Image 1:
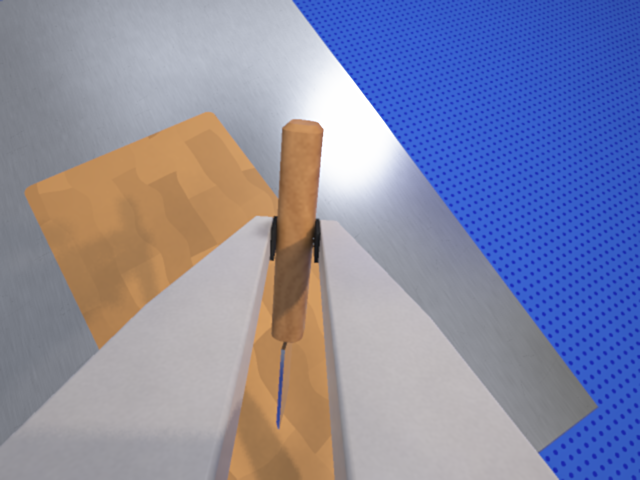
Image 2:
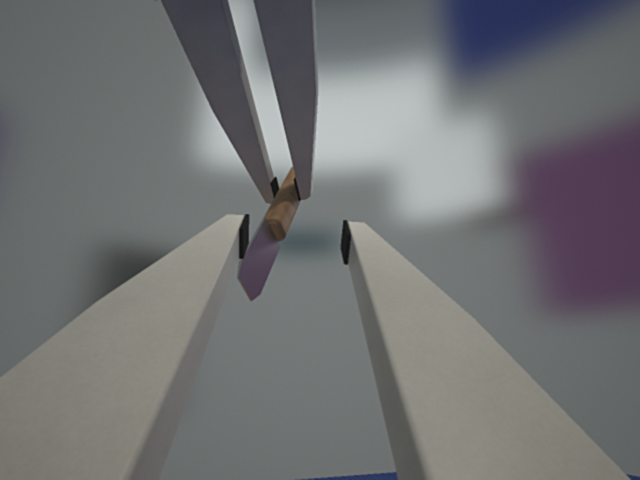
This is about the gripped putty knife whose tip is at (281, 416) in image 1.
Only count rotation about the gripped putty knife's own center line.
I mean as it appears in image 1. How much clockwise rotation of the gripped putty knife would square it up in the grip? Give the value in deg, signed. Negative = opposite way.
-9

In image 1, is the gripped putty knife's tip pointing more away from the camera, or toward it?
away

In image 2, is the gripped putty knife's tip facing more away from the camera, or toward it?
toward

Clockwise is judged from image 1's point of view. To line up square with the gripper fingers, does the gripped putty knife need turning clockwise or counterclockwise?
counterclockwise
